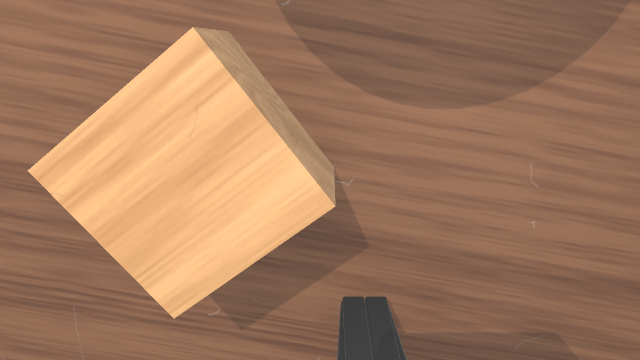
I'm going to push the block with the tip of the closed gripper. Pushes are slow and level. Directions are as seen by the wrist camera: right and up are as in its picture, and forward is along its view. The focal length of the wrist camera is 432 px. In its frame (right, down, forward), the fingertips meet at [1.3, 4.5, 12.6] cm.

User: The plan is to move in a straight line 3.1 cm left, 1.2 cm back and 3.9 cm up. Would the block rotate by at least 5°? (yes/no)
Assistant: no
